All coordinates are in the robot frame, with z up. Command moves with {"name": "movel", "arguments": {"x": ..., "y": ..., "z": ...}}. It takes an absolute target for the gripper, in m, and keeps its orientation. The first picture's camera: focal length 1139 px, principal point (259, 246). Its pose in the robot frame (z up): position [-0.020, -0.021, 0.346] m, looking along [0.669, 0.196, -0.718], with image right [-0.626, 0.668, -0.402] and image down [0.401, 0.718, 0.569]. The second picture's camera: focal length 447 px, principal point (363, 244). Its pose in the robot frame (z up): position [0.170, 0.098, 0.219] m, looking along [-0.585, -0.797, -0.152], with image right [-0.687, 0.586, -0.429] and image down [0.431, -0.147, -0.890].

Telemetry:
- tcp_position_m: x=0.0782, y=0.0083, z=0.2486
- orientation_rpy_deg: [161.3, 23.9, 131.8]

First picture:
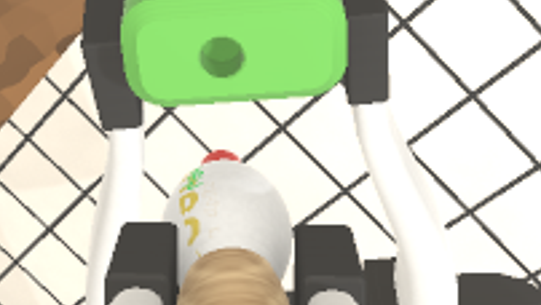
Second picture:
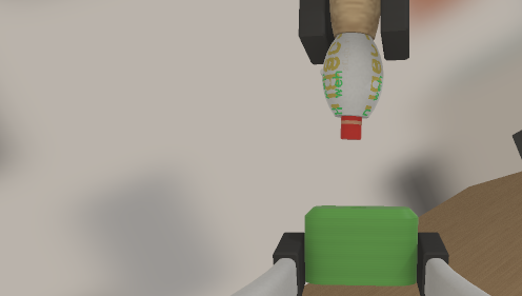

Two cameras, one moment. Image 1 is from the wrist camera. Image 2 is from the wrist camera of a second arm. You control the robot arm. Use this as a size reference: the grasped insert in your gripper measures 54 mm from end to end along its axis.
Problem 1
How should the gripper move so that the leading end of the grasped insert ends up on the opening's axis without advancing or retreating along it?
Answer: {"name": "movel", "arguments": {"x": 0.0728, "y": 0.0034, "z": 0.2480}}
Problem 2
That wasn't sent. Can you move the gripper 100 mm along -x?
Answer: {"name": "movel", "arguments": {"x": -0.0218, "y": 0.0083, "z": 0.2486}}
